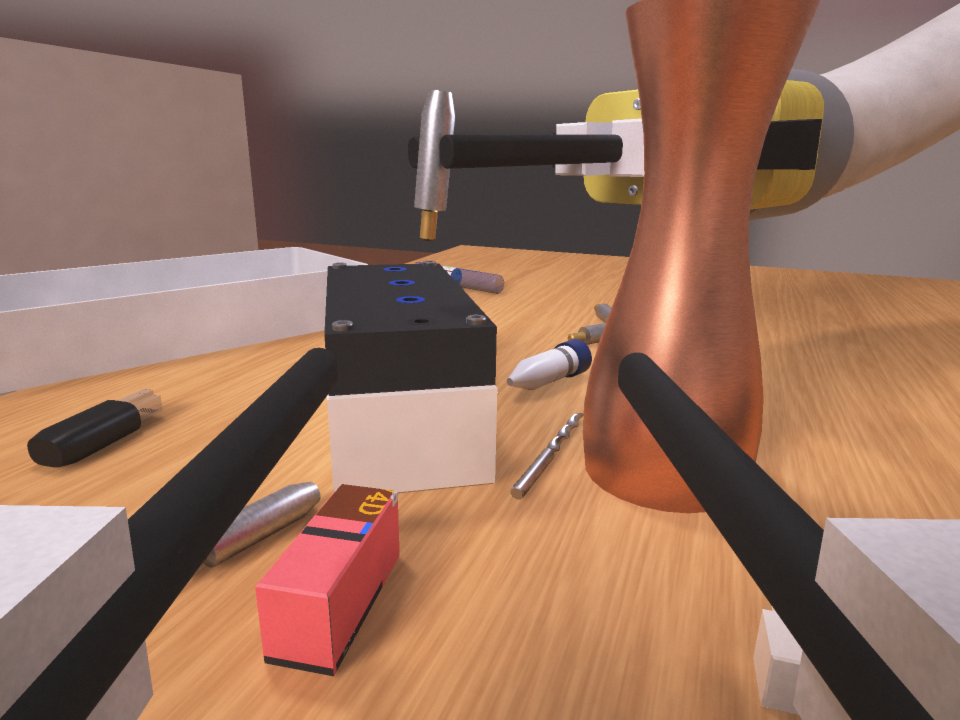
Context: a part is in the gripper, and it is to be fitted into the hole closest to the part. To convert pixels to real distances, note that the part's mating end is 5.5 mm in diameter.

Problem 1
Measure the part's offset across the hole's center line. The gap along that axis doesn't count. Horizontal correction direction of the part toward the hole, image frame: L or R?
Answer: L
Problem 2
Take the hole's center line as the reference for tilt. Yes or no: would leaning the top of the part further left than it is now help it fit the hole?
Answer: yes
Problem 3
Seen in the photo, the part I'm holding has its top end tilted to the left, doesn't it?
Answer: No
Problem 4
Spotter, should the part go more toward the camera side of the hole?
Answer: No
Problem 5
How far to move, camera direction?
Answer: 5.5 mm away from the camera.
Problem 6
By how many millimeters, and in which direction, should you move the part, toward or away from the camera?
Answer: 5.5 mm away from the camera
